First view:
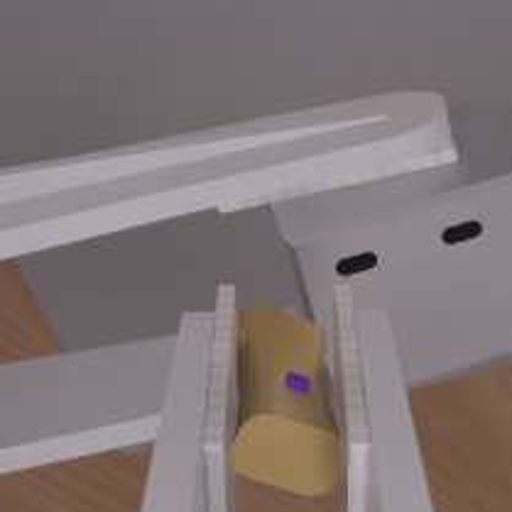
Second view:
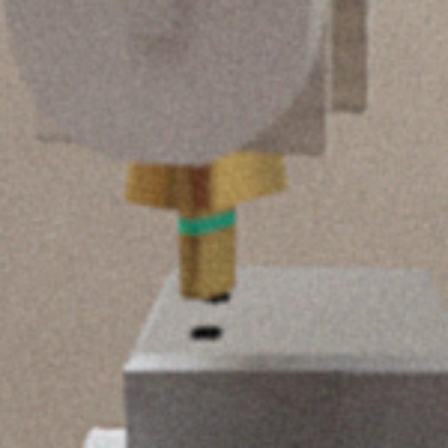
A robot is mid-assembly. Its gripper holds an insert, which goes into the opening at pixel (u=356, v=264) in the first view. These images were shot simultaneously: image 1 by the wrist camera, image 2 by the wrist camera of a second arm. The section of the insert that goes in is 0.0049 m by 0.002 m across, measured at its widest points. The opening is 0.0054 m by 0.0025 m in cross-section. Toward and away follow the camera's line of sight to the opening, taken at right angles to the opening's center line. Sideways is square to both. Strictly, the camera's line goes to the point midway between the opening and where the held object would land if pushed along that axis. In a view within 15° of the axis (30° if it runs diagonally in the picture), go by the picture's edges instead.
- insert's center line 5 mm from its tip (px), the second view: (207, 221)
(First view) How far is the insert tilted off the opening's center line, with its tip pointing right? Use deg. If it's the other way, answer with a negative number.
5
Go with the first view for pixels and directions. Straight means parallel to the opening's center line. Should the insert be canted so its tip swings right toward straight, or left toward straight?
Left
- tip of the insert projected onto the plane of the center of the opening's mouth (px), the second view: (208, 370)
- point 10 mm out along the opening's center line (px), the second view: (205, 203)
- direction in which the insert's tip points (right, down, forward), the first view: [-0.09, -0.37, 0.93]
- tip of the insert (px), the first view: (273, 315)
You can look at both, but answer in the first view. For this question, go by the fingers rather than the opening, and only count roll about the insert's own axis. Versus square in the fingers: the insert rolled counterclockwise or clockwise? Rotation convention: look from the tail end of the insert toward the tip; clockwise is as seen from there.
clockwise
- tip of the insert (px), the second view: (207, 292)
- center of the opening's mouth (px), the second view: (206, 333)
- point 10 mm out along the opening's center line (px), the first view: (373, 296)
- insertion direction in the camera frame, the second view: [-0.01, 0.98, 0.18]
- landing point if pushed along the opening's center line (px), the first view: (267, 297)
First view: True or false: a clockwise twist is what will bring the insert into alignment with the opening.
False
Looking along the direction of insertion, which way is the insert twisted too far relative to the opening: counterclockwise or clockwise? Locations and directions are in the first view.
clockwise
